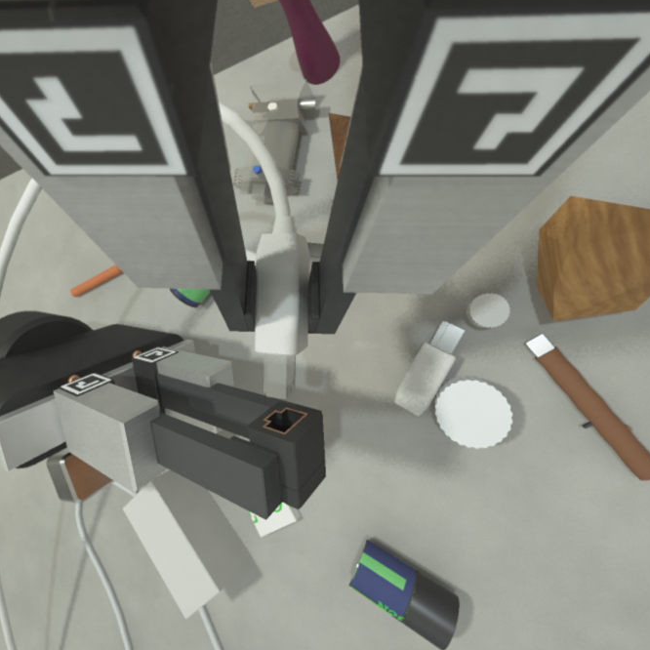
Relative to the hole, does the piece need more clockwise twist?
Yes.
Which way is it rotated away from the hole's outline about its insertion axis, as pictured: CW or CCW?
CCW
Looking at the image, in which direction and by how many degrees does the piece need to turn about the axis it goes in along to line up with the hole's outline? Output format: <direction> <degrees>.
clockwise 17
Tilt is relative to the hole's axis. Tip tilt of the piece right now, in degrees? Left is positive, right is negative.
+6°
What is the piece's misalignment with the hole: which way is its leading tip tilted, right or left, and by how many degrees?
Left, 6 degrees
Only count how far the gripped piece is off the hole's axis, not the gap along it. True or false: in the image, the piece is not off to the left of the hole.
False
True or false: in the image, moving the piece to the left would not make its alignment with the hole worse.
False
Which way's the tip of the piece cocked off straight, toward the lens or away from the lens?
Toward
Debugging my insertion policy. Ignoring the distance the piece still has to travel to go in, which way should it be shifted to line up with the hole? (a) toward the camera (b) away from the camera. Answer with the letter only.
a
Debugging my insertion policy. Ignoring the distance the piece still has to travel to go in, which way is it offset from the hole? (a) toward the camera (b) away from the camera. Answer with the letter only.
b
